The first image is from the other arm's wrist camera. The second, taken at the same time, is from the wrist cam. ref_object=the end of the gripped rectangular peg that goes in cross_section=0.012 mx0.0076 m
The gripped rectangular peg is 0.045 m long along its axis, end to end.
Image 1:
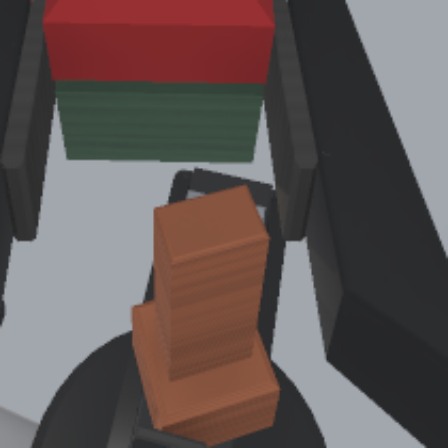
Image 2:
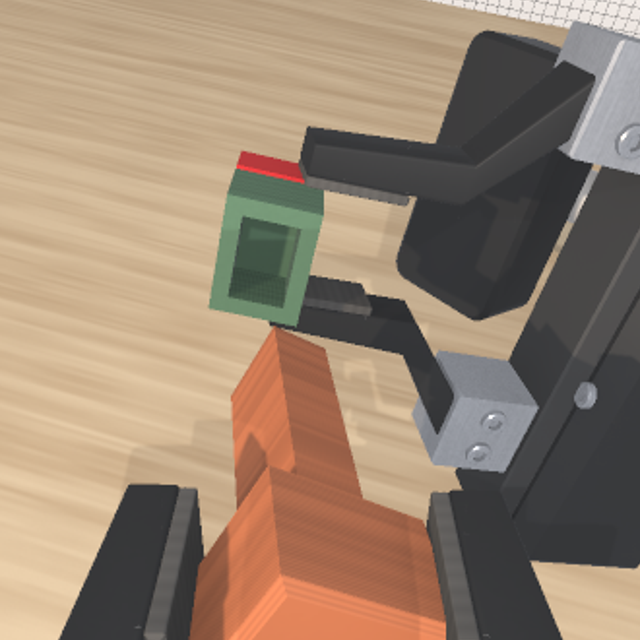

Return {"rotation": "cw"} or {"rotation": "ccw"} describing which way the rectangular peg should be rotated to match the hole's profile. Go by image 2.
{"rotation": "ccw"}
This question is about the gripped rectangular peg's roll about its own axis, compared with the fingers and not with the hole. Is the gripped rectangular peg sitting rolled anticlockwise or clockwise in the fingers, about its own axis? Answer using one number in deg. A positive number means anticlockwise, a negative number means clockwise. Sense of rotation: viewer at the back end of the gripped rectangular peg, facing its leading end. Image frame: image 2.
-30
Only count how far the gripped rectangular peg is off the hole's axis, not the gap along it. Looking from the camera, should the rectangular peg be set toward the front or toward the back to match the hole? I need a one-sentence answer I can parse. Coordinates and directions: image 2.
It should be set toward the front.
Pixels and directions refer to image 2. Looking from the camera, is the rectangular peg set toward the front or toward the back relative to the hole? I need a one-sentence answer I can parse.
It is set toward the back.
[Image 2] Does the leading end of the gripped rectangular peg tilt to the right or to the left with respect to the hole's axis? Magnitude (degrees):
left, 8°
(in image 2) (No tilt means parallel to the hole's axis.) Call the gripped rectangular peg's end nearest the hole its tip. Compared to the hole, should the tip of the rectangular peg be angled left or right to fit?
Right.
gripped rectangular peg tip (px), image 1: (210, 220)
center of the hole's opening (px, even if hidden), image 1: (161, 100)
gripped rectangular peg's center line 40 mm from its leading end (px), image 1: (200, 372)
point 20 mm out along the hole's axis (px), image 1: (161, 189)
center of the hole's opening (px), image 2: (263, 263)
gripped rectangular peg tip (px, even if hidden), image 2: (276, 370)
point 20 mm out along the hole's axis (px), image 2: (252, 328)
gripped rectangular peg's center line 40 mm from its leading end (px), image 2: (314, 623)
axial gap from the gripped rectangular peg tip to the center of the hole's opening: 19.1 mm
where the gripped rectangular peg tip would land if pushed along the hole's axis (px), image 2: (283, 304)
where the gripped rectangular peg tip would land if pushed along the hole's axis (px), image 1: (218, 137)
